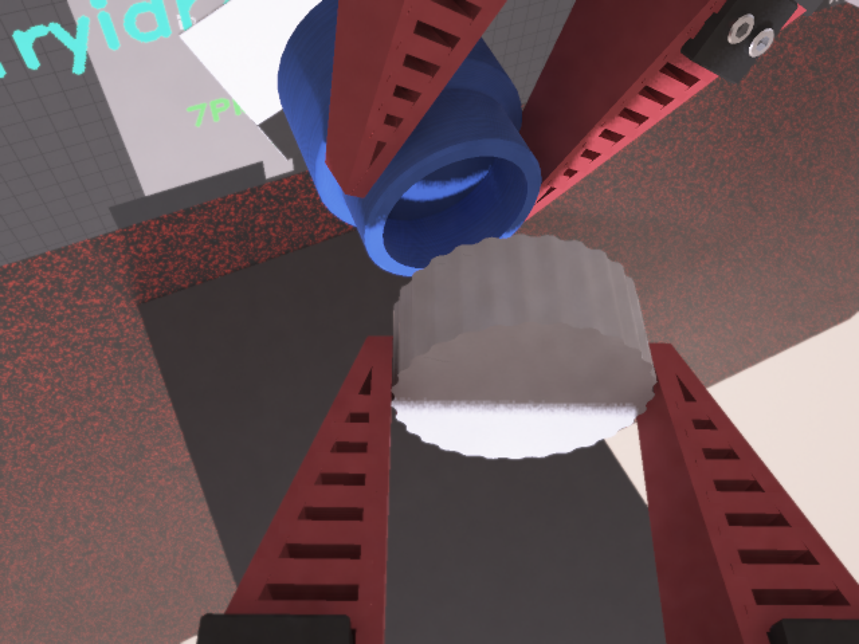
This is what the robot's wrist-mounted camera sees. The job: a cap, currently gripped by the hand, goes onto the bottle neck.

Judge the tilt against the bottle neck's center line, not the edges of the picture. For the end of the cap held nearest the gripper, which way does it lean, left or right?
left
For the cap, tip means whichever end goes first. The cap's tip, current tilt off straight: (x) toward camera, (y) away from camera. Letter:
y
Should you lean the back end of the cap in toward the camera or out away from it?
away
